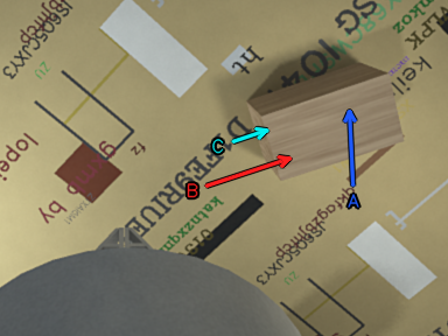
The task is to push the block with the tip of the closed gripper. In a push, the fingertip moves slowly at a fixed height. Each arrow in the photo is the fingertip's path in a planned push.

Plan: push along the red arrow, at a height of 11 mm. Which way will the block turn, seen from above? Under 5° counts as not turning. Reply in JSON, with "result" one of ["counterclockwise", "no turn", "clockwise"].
{"result": "counterclockwise"}
